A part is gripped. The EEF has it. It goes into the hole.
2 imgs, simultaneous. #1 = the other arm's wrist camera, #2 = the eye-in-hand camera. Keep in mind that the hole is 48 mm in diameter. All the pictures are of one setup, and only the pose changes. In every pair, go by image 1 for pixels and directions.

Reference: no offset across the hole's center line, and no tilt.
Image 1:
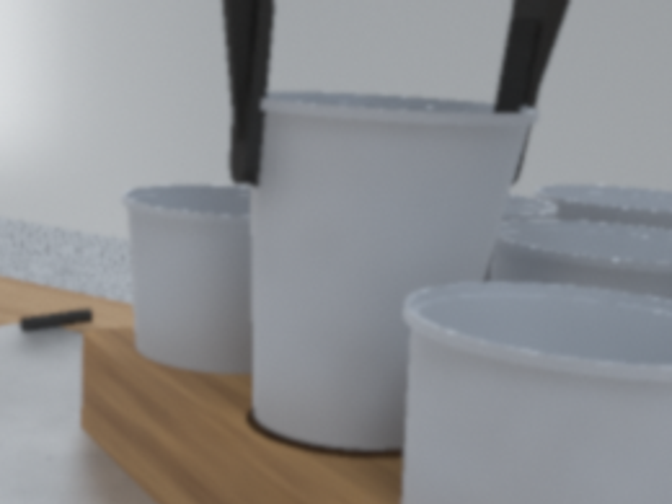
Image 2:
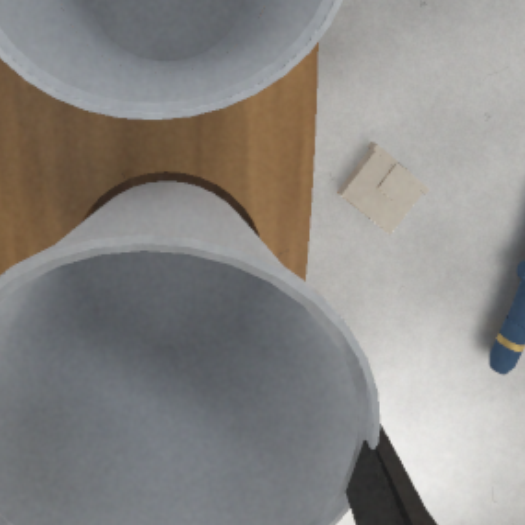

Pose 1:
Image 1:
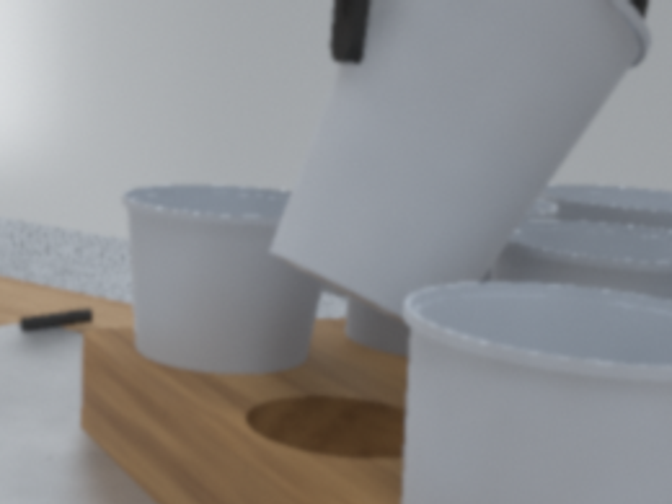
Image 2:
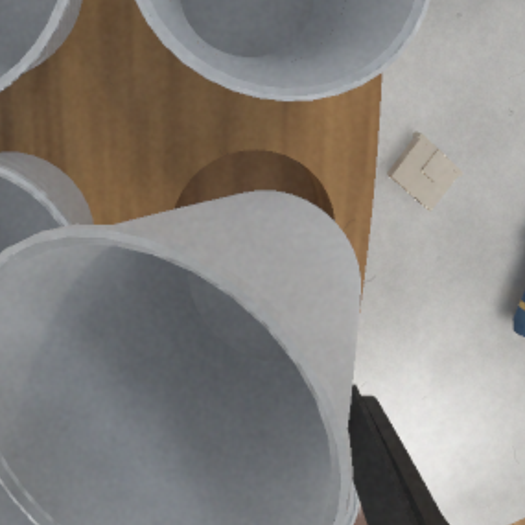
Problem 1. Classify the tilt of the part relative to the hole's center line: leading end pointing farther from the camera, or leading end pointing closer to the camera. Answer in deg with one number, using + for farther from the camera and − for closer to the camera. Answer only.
-13
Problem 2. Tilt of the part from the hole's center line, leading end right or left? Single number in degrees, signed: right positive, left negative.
-21
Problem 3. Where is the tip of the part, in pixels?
[354, 295]
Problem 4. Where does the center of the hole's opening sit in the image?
[344, 425]

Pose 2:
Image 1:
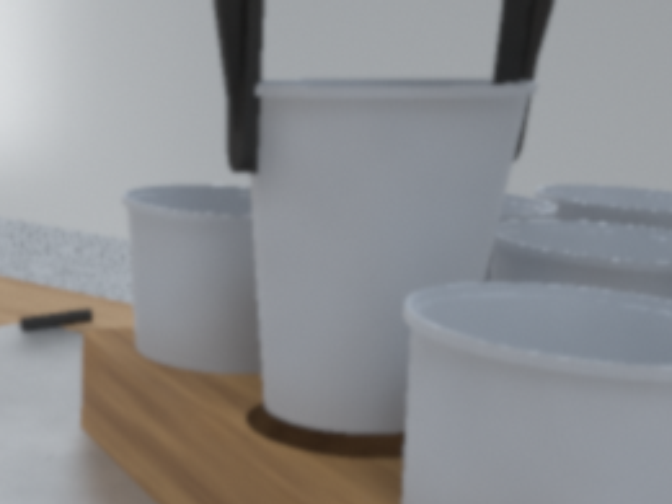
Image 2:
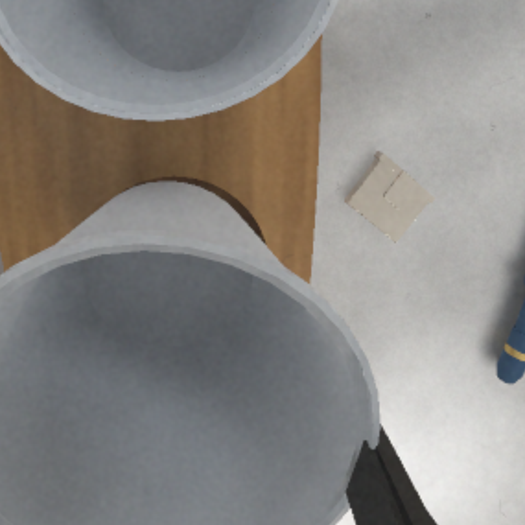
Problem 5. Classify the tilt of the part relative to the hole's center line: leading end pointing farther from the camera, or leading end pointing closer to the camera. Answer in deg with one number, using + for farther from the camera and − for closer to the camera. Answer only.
0
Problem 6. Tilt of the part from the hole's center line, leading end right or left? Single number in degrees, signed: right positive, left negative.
3
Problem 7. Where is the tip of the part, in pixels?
[357, 405]
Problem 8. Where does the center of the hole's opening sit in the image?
[344, 425]

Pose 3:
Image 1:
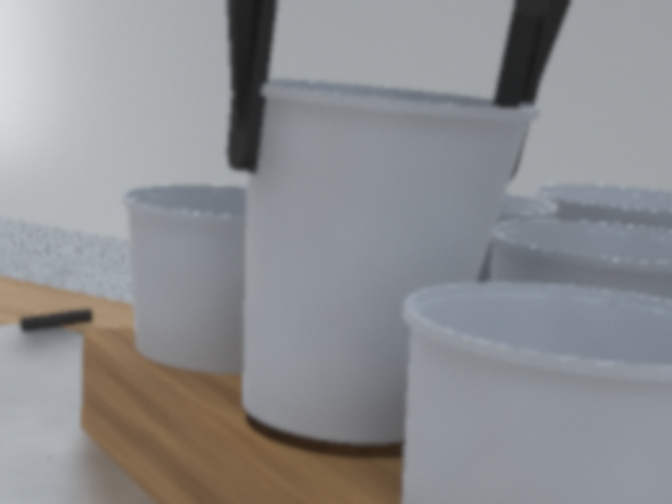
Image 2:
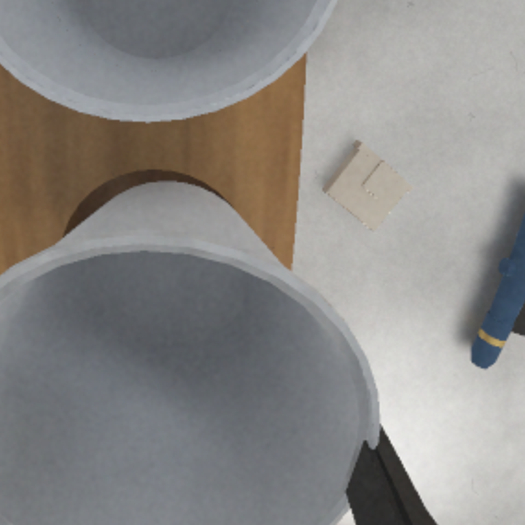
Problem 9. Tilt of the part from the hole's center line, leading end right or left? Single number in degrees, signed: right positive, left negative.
-2
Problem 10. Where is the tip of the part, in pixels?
[334, 411]
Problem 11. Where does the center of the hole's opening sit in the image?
[344, 425]

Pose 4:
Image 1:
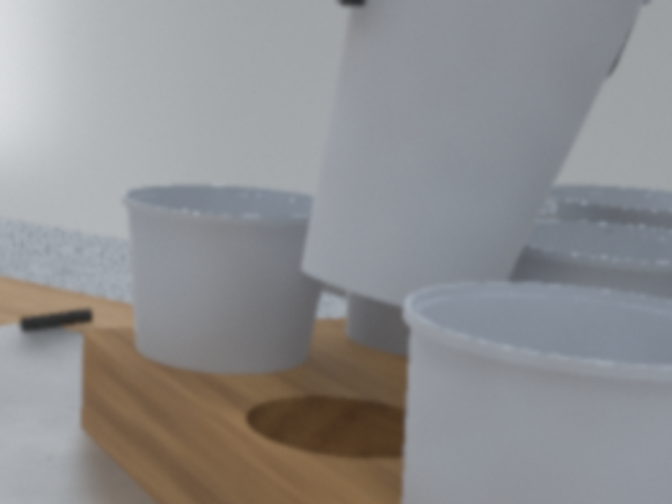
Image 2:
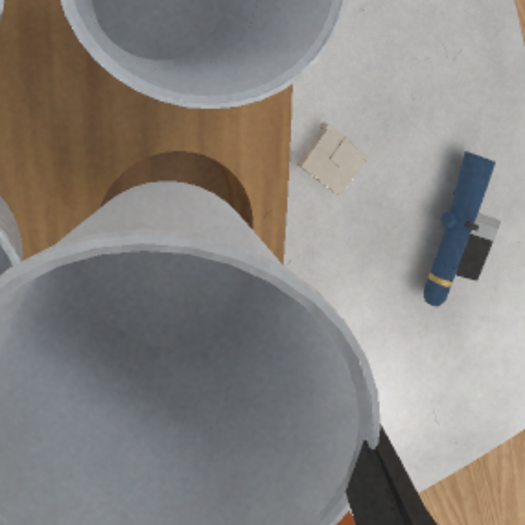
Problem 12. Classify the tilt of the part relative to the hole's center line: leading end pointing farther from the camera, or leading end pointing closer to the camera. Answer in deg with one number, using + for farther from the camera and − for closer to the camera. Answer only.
-5
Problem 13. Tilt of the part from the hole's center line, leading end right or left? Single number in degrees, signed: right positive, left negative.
-10
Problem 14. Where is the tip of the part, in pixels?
[393, 293]
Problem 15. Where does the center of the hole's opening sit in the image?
[344, 425]

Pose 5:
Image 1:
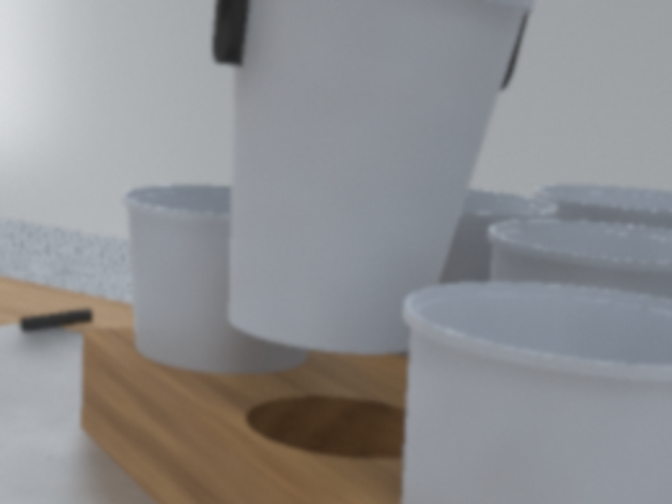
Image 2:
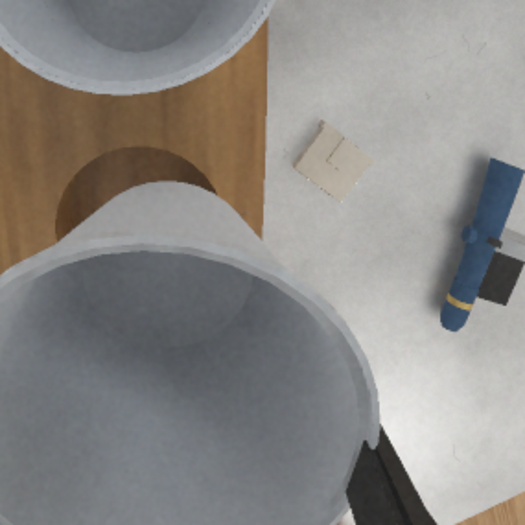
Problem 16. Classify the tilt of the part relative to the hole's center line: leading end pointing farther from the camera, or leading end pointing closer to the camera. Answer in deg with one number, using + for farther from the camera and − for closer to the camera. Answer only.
-1
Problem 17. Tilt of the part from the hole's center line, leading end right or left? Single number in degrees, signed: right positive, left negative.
-2
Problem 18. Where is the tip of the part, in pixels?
[323, 328]
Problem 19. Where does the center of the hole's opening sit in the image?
[344, 425]
